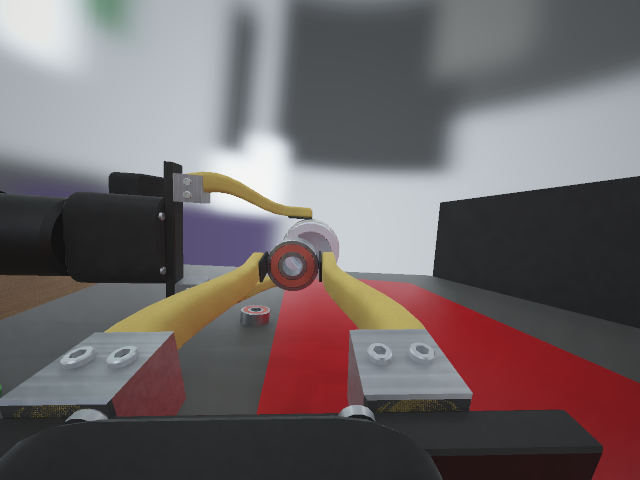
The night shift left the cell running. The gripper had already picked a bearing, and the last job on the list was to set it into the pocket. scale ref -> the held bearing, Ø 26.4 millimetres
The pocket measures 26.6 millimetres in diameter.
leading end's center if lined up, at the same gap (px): [309, 262]
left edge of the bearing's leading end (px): [270, 261]
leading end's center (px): [294, 261]
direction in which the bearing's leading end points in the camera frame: [-0.02, -0.15, 0.99]
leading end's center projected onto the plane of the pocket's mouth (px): [298, 250]
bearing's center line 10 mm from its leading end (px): [292, 265]
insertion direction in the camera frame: [-0.02, -0.16, 0.99]

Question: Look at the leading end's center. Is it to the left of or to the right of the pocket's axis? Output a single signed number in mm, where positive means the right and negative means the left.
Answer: -8.2

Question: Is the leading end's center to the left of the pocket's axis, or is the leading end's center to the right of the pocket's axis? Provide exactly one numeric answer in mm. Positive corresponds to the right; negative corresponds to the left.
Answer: -8.2
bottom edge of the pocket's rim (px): [310, 271]
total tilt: 1 degree
